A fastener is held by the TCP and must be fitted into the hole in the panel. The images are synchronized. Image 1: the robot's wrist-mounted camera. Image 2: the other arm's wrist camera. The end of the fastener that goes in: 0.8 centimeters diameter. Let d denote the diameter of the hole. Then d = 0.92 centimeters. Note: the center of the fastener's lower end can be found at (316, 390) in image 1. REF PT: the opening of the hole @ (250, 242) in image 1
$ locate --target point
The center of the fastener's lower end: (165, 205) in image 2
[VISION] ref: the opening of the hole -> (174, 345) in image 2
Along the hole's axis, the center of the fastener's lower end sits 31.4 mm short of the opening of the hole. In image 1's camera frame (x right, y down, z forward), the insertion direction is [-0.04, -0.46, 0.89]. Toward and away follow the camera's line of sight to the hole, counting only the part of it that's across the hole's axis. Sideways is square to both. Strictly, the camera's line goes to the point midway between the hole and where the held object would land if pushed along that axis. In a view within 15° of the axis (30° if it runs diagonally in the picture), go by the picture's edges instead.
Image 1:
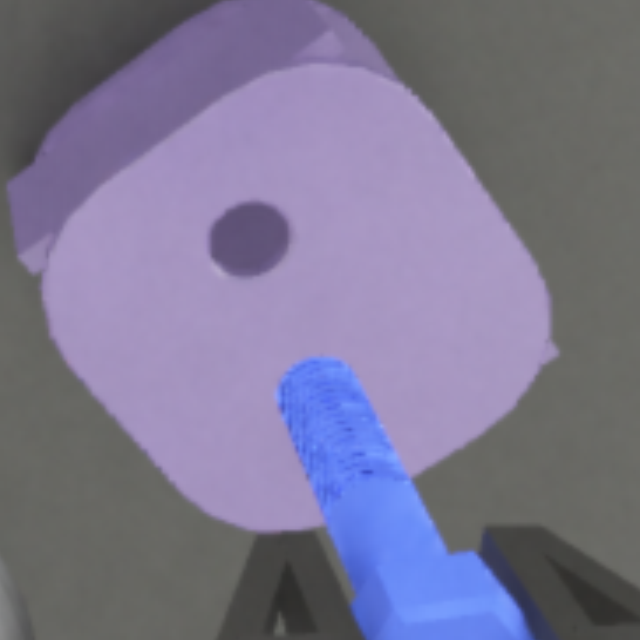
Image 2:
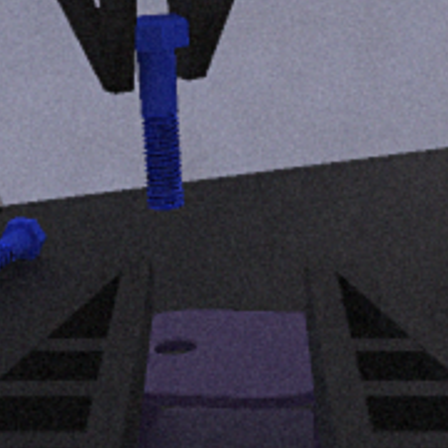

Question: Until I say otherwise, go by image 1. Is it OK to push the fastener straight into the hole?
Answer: Yes. It's lined up and straight, so guide it straight in.
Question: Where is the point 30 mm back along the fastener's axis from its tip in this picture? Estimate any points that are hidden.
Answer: (409, 592)
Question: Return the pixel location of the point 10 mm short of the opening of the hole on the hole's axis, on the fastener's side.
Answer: (269, 283)
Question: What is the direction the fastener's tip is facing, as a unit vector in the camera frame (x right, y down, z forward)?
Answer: [-0.04, -0.46, 0.89]
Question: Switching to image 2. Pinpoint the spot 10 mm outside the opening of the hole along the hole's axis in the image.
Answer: (171, 301)
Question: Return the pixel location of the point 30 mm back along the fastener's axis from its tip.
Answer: (156, 64)
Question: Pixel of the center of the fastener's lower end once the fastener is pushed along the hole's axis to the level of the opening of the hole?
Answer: (175, 346)
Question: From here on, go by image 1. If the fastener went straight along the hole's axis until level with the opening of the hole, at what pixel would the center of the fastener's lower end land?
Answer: (250, 245)
